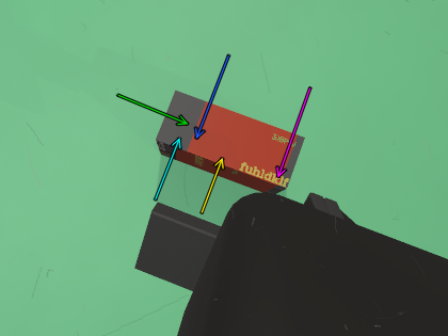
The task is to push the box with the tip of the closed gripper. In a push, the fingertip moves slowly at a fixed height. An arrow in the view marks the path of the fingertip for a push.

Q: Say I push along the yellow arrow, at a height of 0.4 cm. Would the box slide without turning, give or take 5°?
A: Yes
